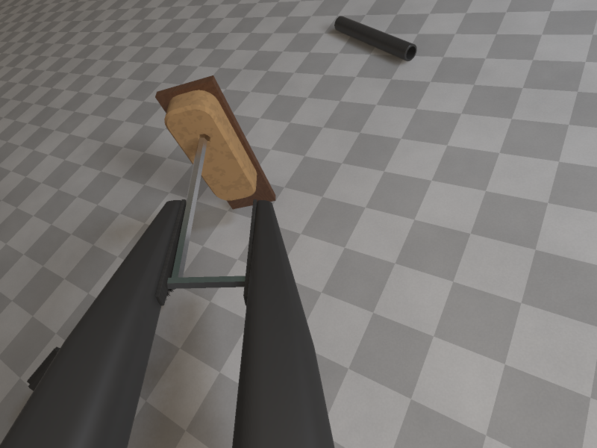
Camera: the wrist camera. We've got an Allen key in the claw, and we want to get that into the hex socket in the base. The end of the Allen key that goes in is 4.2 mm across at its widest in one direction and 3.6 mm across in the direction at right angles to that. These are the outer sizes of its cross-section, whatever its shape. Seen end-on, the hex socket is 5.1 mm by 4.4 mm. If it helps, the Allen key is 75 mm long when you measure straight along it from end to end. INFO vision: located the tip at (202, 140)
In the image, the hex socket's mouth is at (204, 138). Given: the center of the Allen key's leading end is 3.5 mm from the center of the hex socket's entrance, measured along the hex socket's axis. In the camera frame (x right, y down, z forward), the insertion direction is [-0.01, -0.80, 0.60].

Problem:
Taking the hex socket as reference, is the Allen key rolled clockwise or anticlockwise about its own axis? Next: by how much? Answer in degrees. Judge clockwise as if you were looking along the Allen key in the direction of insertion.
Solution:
Hard to tell from this view: somewhere between 46 degrees clockwise and 12 degrees clockwise. A closer look or another angle would help.
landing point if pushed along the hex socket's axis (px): (203, 135)
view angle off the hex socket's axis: 42 degrees

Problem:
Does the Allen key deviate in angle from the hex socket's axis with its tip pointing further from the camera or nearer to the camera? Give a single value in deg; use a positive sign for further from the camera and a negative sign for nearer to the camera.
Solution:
2

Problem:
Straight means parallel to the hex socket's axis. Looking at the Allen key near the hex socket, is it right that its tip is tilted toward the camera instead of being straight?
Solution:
No
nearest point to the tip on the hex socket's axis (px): (203, 143)
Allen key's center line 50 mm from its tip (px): (185, 229)
